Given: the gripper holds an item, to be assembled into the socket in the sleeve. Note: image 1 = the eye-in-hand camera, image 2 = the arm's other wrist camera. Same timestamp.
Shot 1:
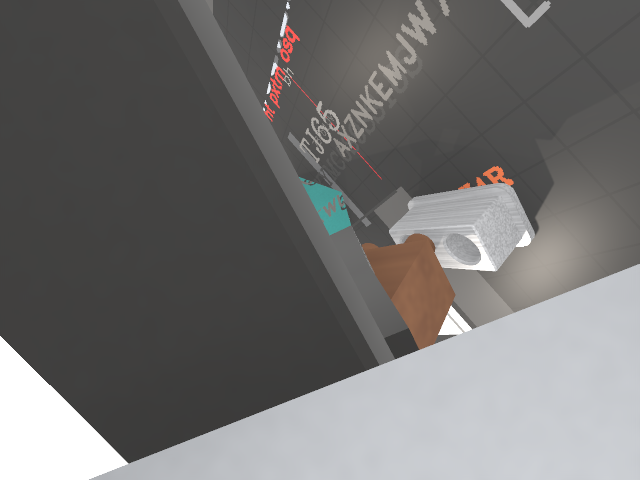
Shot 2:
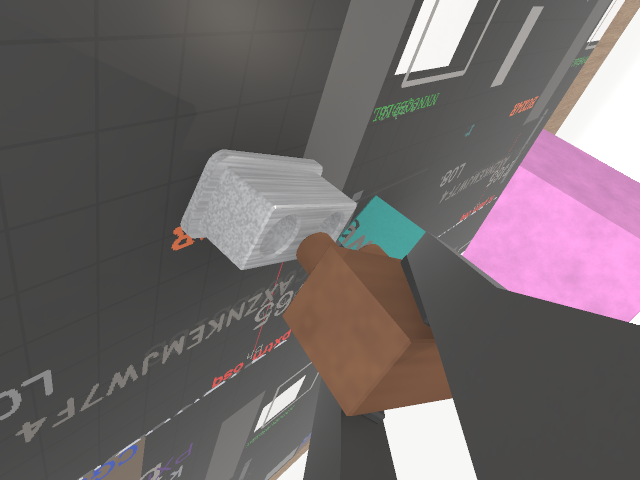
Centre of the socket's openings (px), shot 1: (435,249)
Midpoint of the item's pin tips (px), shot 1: (395,248)
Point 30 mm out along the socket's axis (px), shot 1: (363,327)
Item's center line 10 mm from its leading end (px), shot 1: (381,269)
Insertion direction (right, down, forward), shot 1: [0.70, -0.60, 0.39]
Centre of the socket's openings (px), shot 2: (306,234)
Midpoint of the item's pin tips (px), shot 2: (339,251)
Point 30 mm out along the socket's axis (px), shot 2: (426,335)
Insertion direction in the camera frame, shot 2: [-0.71, -0.59, 0.39]
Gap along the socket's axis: 3.8 mm
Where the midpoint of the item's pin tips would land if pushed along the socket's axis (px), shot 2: (327,241)
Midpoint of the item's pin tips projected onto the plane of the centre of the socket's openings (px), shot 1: (403,241)
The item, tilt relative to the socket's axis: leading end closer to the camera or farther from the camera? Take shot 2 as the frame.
Farther
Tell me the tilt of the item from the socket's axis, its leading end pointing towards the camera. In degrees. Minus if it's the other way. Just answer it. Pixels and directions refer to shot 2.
-16
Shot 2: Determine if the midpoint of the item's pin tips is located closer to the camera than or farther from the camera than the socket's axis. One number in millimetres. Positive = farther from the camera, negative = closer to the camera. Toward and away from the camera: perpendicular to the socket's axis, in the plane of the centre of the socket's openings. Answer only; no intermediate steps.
11.1
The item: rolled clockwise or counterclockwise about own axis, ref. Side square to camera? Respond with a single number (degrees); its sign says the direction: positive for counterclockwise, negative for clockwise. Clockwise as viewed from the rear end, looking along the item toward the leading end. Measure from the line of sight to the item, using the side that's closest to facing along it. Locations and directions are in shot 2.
25
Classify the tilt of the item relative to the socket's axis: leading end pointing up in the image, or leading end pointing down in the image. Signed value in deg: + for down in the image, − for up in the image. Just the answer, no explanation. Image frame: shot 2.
-8
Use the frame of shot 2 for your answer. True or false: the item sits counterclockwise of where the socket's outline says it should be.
False.
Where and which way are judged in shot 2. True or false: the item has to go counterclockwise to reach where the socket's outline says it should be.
True.
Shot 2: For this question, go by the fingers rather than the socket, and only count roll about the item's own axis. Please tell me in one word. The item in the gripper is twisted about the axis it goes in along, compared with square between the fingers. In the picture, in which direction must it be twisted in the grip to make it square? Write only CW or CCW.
CW
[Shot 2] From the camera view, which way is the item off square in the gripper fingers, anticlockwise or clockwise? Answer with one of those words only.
anticlockwise
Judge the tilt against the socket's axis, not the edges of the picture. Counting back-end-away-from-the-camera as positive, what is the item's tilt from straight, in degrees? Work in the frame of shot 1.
-16 degrees
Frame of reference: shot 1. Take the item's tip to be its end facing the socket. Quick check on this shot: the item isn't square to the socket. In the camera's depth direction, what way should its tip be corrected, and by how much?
Toward the camera, 16°
